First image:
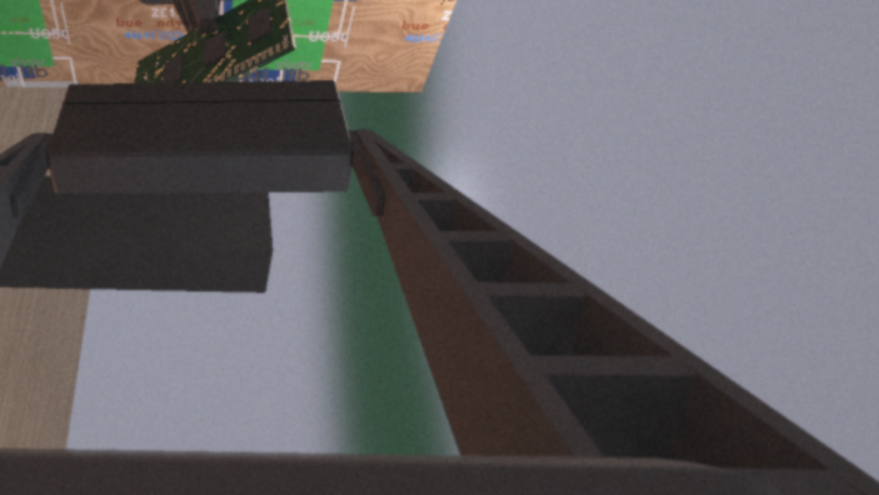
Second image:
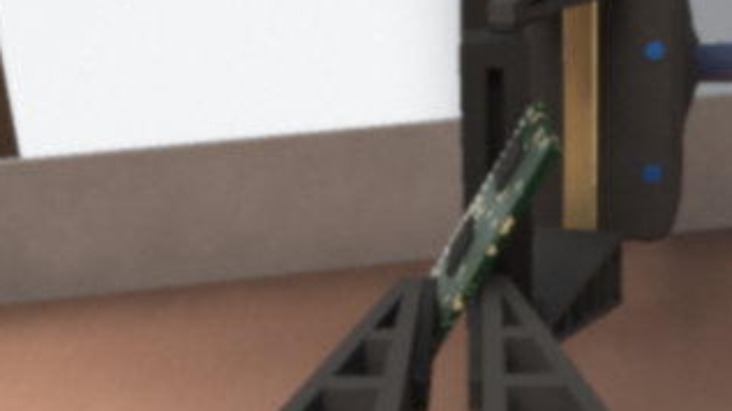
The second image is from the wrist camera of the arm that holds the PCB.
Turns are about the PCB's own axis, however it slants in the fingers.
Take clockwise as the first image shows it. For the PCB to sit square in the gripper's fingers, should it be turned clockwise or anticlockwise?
clockwise
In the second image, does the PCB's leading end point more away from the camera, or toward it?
away
